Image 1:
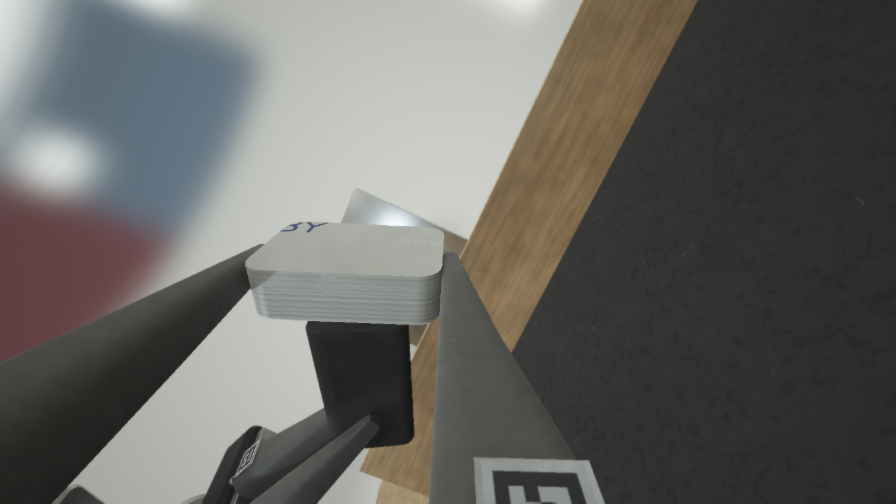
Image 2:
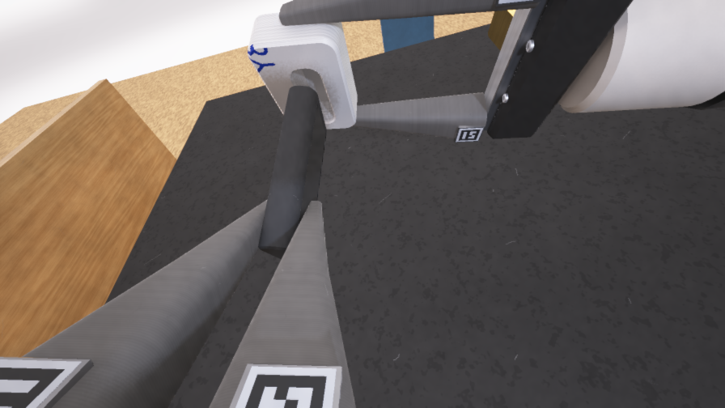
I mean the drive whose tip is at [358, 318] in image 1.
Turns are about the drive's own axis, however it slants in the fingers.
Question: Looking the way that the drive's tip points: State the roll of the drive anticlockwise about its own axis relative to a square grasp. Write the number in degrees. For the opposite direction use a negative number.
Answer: 2
